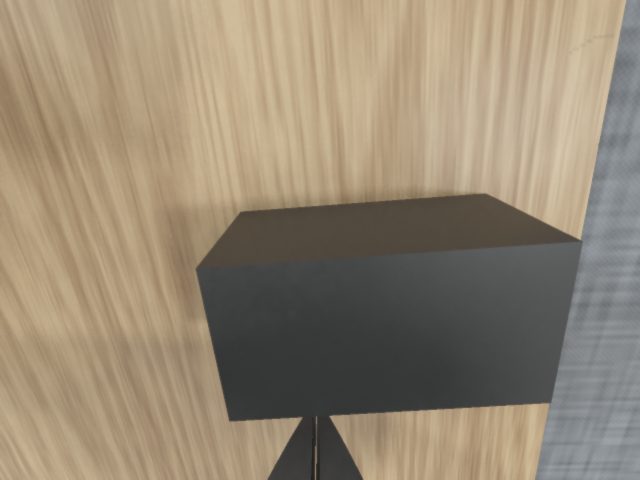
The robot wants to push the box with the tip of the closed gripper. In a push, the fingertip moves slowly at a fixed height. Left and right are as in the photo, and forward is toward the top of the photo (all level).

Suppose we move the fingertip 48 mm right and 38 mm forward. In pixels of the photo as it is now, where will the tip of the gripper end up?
[511, 305]

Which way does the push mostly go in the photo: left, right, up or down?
right

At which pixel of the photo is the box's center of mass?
[373, 293]

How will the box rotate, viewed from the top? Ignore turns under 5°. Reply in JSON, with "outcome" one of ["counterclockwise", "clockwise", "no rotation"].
{"outcome": "counterclockwise"}
